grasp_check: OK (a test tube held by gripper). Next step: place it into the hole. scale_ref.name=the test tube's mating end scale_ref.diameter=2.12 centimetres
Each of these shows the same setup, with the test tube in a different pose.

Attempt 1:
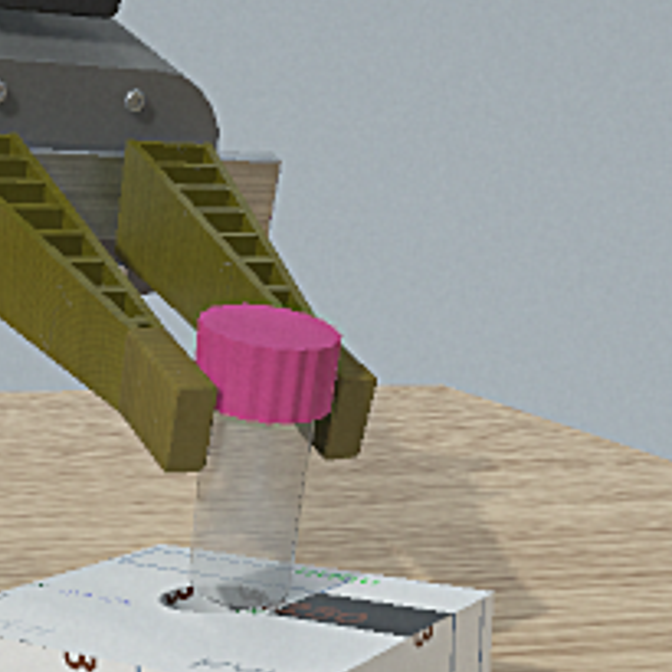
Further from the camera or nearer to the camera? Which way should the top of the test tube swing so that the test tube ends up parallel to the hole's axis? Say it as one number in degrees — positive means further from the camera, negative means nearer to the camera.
13.7
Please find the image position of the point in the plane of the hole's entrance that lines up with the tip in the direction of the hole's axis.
[239, 598]

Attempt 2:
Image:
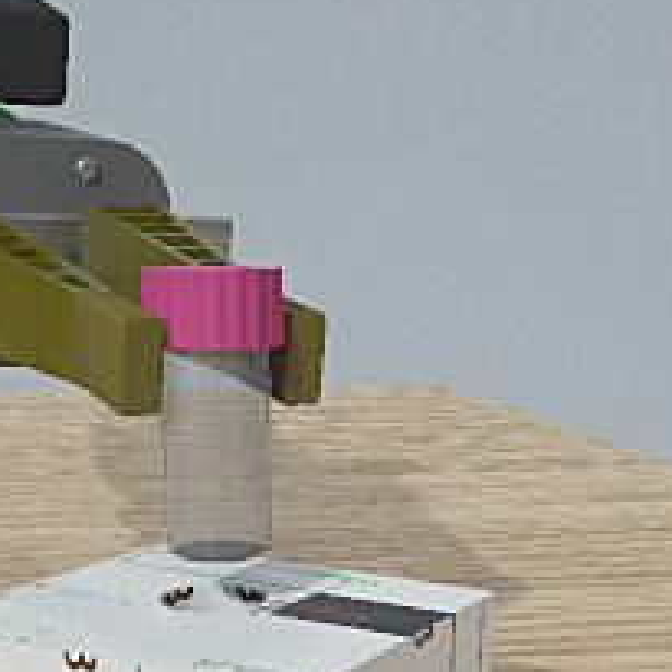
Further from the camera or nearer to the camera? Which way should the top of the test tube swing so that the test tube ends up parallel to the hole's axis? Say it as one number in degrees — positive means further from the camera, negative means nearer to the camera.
0.9
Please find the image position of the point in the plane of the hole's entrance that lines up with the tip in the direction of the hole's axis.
[220, 602]

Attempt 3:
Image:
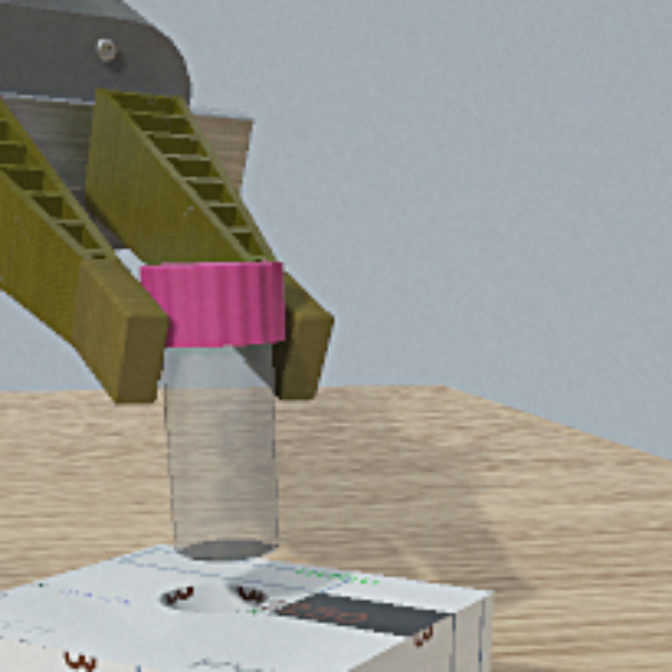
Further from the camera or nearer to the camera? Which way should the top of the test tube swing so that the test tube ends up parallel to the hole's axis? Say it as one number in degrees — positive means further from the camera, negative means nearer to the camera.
0.8
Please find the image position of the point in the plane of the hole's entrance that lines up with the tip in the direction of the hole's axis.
[228, 605]

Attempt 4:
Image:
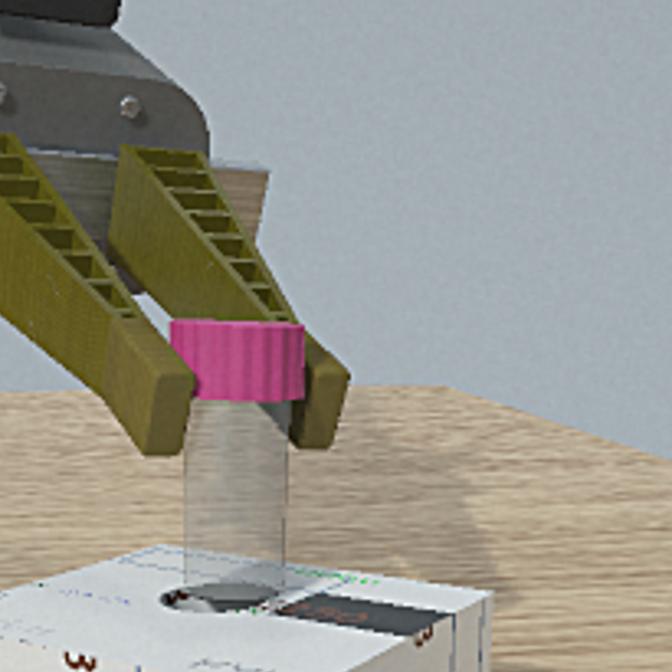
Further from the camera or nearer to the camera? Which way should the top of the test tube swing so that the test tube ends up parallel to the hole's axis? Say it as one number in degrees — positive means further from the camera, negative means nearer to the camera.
-1.0
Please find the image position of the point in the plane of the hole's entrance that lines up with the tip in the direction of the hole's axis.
[234, 595]

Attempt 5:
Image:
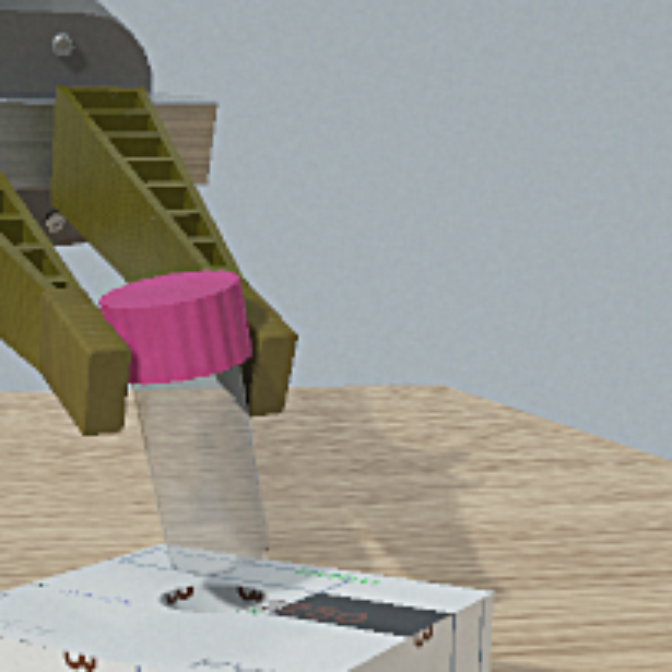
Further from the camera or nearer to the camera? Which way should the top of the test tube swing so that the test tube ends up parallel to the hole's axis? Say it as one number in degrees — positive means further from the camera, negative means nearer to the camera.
10.4
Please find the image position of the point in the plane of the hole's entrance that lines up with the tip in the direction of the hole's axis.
[221, 595]

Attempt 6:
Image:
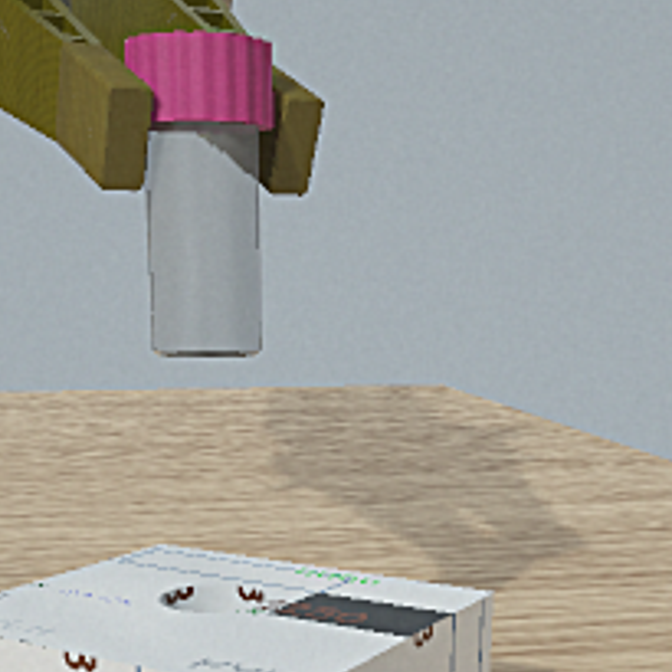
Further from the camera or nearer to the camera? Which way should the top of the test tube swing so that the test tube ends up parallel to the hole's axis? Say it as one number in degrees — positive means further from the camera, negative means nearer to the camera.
0.0
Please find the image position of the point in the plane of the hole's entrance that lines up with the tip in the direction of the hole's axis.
[213, 598]

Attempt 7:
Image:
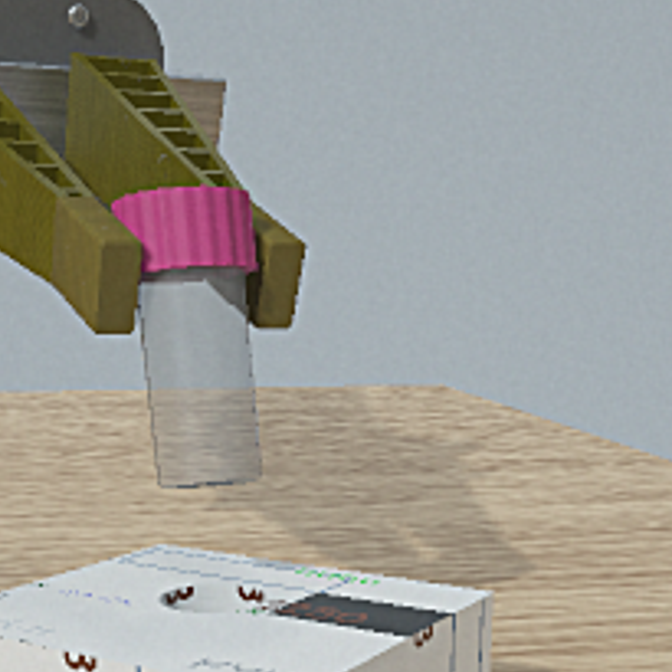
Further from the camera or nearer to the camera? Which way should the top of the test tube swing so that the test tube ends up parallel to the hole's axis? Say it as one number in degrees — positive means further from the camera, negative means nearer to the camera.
-7.4
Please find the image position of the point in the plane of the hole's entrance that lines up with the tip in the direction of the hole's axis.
[213, 598]
